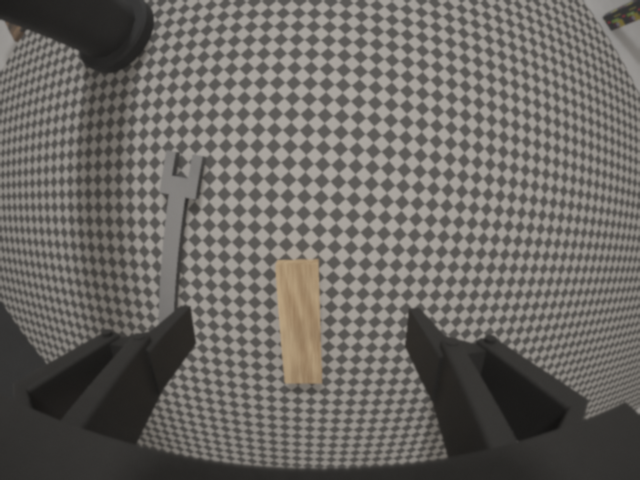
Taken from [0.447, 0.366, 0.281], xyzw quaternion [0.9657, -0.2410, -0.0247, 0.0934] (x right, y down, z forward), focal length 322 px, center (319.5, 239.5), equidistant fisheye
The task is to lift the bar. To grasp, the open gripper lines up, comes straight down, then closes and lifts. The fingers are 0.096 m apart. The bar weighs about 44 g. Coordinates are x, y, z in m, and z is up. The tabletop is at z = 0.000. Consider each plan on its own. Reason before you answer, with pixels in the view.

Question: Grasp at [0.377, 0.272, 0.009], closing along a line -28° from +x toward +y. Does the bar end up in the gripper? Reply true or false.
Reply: Open fingertips: [250, 306] and [354, 307]
Their height above the table: 0.009 m
Way in: clear.
The fingers overlap it by 0.007 m from their tips.
Width at the pads: 0.036 m
Once gripped, the pads press on it head-on.
Weight: about 44 g
Center of mass: [300, 325], 0.019 m horizontally from the middle of where it's gripped
The pads can hold that.
Answer: true

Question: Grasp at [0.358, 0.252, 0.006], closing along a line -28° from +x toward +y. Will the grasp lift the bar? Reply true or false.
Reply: Open fingertips: [245, 330] and [344, 332]
Their height above the table: 0.006 m
Way in: clear.
The fingers overlap it by 0.010 m from their tips.
Width at the pads: 0.036 m
Once gripped, the pads press on it head-on.
Weight: about 44 g
Center of mass: [300, 325], 0.008 m horizontally from the middle of where it's gripped
The pads can hold that.
Answer: true

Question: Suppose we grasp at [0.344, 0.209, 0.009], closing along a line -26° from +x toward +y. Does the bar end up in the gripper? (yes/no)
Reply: Open fingertips: [256, 371] and [351, 370]
Their height above the table: 0.009 m
Way in: clear.
The fingers overlap it by 0.007 m from their tips.
Width at the pads: 0.036 m
Once gripped, the pads press on it head-on.
Weight: about 44 g
Center of mass: [300, 325], 0.052 m horizontally from the middle of where it's gripped
The pads can hold that.
Answer: yes

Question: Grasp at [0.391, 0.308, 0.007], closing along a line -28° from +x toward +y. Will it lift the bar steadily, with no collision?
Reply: Open fingertips: [243, 266] and [349, 266]
Their height above the table: 0.007 m
Way in: clear.
The fingers overlap it by 0.009 m from their tips.
Width at the pads: 0.036 m
Once gripped, the pads press on it head-on.
Weight: about 44 g
Center of mass: [300, 325], 0.057 m horizontally from the middle of where it's gripped
The pads can hold that.
Answer: Yes
